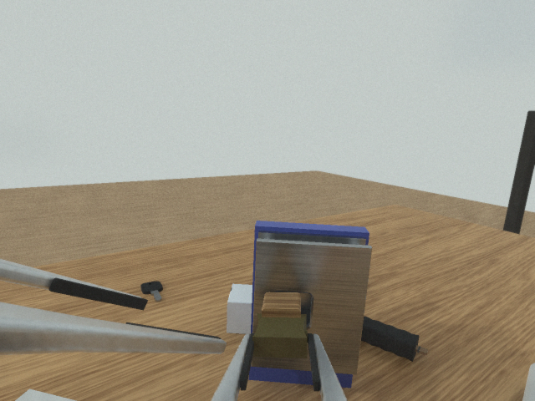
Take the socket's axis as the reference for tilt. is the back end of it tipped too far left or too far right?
left
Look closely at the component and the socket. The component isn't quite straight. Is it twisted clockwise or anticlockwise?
anticlockwise
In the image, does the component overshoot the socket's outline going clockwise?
No.
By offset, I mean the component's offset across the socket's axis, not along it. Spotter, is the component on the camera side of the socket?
Yes
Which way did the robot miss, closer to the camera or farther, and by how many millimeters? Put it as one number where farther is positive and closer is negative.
-3 mm
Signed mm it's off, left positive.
5 mm
